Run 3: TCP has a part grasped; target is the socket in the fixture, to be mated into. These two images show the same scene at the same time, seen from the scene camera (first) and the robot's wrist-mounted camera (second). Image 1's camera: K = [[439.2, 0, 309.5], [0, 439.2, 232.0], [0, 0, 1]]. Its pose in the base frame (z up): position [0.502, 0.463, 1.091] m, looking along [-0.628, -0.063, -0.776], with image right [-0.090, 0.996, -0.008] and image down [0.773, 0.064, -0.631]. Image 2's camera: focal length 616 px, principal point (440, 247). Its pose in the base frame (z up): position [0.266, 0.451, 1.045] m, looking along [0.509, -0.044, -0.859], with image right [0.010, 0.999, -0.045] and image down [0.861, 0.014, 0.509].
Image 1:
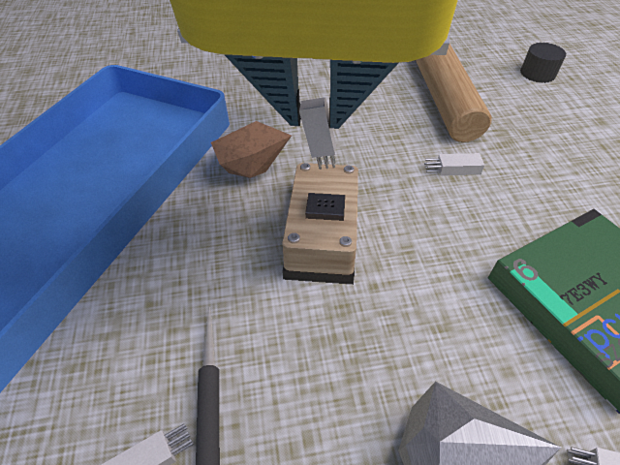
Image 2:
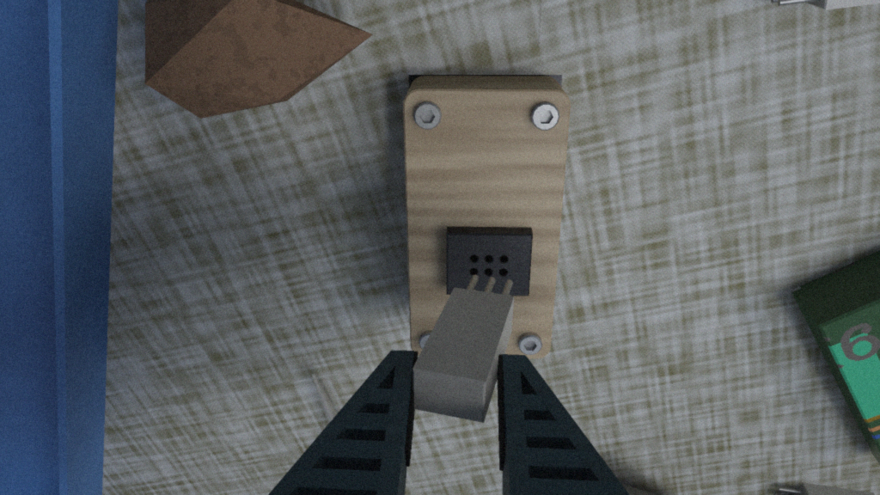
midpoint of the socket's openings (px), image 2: (488, 265)
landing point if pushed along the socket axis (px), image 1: (326, 196)
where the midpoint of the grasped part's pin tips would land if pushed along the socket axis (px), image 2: (489, 246)
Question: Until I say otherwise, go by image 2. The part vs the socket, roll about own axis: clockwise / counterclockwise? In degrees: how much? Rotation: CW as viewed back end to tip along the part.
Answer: clockwise, 1°
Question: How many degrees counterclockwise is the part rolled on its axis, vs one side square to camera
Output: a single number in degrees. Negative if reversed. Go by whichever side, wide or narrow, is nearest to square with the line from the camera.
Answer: 16
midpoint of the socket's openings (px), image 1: (325, 203)
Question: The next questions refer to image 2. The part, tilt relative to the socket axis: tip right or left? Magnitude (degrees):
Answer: right, 13°
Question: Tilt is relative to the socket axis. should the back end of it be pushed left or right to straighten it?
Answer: right
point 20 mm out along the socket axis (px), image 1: (326, 172)
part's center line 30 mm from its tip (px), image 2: (456, 376)
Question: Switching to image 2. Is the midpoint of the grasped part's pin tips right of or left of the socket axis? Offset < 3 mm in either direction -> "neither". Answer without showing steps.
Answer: neither
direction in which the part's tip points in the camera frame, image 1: [0.22, 0.69, 0.69]
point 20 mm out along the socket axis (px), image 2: (491, 308)
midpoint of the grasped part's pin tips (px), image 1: (327, 165)
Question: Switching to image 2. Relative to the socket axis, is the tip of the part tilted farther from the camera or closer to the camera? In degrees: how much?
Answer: 0°
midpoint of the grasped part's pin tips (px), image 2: (491, 287)
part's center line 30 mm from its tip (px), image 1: (314, 113)
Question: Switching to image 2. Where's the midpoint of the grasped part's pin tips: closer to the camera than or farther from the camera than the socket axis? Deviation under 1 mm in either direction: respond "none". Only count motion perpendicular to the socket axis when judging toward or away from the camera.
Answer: closer
